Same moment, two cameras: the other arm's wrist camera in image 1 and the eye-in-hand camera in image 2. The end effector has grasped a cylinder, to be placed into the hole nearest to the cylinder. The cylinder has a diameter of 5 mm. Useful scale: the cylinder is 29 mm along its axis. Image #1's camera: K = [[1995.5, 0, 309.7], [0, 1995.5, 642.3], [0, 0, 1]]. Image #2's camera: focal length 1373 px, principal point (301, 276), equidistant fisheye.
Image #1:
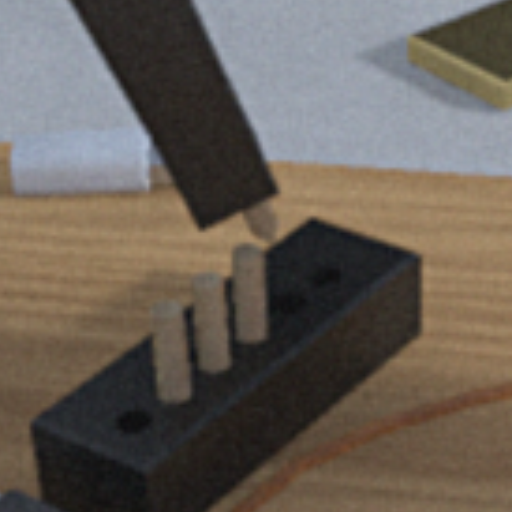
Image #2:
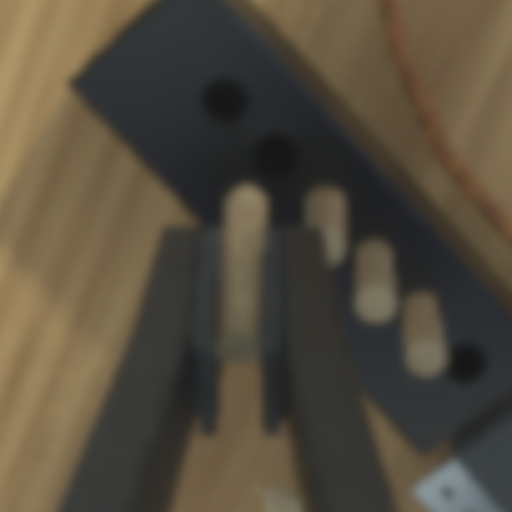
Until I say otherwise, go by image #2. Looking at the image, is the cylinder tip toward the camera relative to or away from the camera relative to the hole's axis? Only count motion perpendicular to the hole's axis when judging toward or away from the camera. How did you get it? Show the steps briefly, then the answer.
Image #2: leading end at (247, 189), hole at (275, 156)
Image #1: leading end at (272, 241), hole at (288, 303)
Let g be the gap along the axis, d the offset away from image #2's camera, and s the offset to the right in image #2
s ≈ -2.8 mm
In image #2 it looks 4.8 mm out along the axis: 0.28 g + 0.96 d + 0.03 s = 4.8
In image #1 it looks 10.1 mm out along the axis: 0.85 g + 0.01 d - 0.53 s = 10.1
Solving: g = 10.1 mm, d = 2.1 mm
So: away
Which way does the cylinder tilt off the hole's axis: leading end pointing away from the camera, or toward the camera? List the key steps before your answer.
If it were straight, the cylinder would be seen about 18° from end-on
It's seen about 37° from end-on
Its rear end leans 37 - 18 = 19° away from the camera, so its leading end points toward the camera
So: toward
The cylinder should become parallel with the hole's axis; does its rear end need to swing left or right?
left
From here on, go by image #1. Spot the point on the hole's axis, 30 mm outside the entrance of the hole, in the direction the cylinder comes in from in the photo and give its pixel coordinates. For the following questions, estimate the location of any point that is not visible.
(279, 139)
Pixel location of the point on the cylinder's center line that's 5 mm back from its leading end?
(260, 217)
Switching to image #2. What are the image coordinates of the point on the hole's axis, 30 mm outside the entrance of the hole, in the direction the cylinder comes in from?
(263, 228)
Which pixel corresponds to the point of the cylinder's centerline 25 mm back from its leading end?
(239, 324)
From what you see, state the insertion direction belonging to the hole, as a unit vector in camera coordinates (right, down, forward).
[0.03, -0.35, 0.93]
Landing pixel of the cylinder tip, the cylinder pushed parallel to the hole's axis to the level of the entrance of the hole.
(252, 167)
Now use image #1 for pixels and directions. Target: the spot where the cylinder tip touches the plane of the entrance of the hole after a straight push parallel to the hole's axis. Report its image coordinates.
(275, 294)
